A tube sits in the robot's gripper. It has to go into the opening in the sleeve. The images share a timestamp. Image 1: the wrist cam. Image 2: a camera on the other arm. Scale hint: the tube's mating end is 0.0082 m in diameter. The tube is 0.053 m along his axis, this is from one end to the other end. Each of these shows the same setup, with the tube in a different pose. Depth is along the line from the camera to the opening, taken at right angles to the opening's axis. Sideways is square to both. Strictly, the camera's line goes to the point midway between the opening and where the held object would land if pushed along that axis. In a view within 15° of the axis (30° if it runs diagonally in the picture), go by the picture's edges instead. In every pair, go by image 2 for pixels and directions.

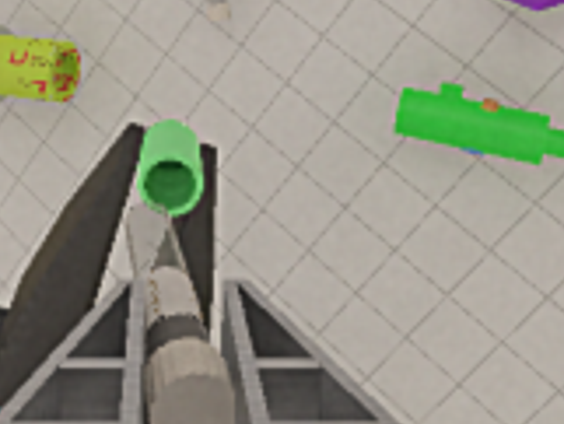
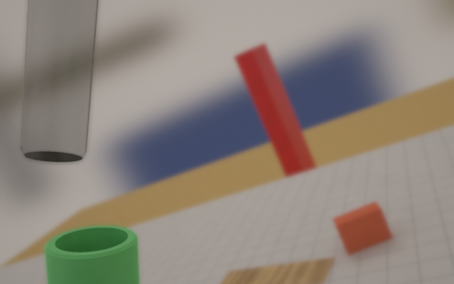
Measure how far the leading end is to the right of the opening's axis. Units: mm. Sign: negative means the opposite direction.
-4

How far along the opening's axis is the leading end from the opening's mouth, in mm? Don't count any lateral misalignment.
13 mm

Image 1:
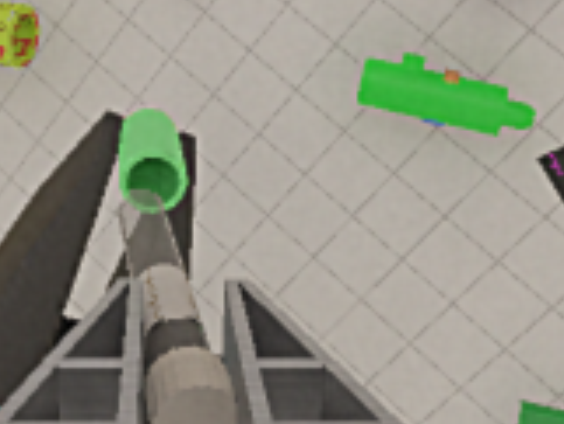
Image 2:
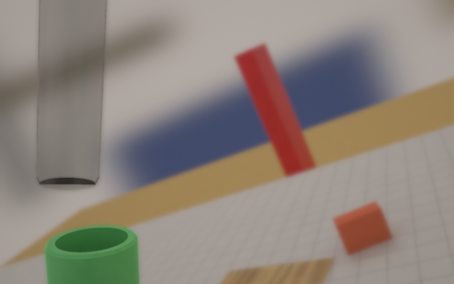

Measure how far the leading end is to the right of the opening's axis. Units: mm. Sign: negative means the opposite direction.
-3

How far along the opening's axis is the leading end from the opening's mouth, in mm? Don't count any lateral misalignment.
9 mm

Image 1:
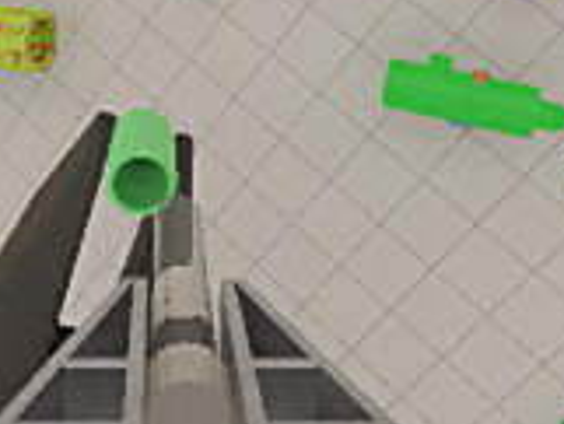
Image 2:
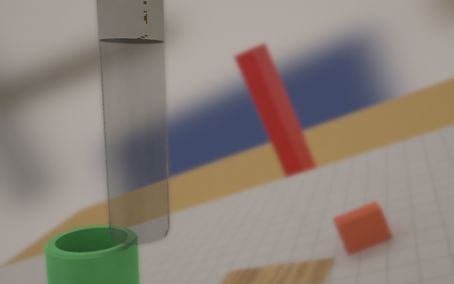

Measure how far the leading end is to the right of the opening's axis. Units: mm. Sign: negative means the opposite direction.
7

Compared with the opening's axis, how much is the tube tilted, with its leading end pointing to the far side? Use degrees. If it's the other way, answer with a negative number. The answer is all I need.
0.0

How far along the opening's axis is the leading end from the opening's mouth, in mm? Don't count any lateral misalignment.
2 mm

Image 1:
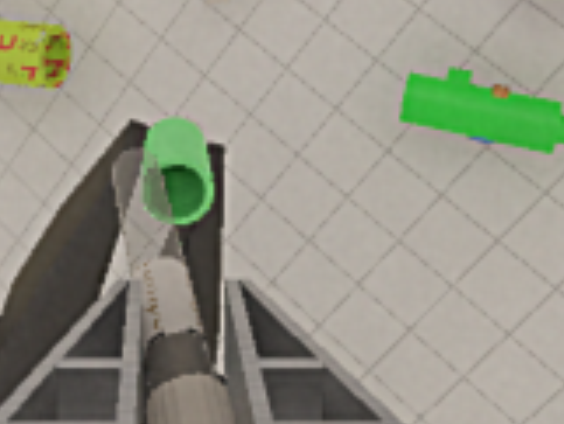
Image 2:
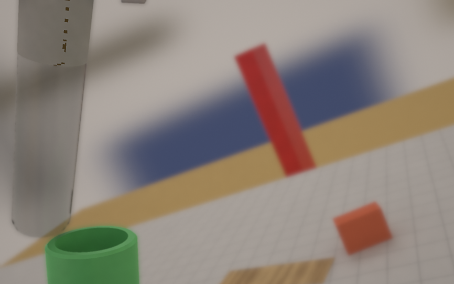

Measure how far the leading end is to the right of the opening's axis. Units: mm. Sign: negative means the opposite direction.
-7

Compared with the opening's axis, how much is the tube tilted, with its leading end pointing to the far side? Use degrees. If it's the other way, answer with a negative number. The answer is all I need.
19.5

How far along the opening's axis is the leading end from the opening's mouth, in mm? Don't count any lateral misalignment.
1 mm

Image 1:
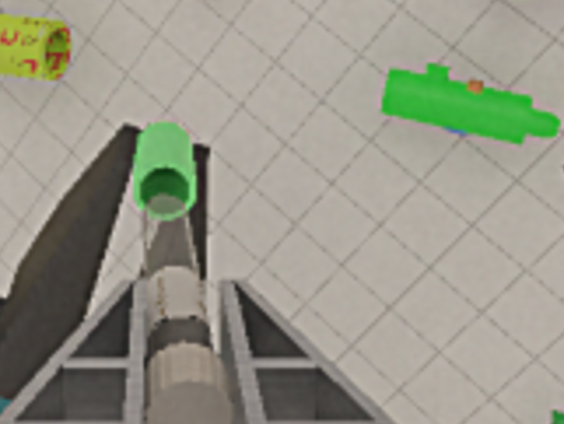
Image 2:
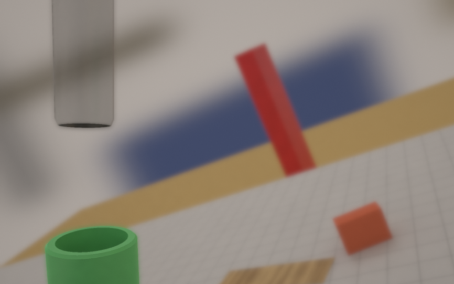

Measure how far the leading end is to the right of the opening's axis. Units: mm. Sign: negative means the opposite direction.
0

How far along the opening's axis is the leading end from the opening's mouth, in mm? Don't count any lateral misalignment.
16 mm
